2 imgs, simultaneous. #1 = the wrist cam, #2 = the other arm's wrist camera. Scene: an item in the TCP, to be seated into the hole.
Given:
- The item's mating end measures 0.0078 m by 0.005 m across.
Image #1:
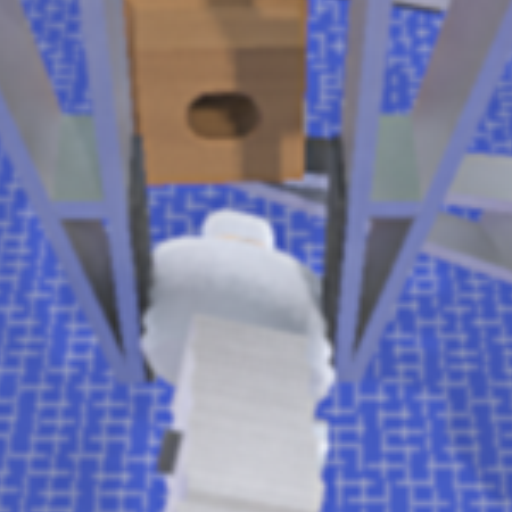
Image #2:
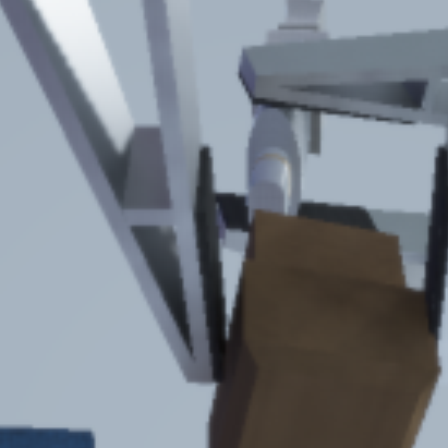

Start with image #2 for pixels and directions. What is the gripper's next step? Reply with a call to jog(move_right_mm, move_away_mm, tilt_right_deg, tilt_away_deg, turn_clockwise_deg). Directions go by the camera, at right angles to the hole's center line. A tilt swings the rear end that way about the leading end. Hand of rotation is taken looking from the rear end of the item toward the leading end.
jog(4.7, 1.8, -6, -5, -13)
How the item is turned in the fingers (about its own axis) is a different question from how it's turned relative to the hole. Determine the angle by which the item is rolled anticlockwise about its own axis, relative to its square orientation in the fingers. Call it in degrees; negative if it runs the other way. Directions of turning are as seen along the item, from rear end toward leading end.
-13
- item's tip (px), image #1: [237, 233]
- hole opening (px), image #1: [222, 118]
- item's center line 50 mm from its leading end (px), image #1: [239, 491]
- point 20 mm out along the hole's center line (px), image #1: [233, 203]
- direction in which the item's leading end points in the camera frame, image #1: [-0.03, -0.61, 0.79]
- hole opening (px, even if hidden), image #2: [308, 294]
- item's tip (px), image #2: [266, 207]
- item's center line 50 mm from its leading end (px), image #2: [296, 76]
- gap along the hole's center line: 0.0176 m
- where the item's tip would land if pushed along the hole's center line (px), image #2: [268, 282]
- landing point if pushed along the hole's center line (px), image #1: [228, 157]
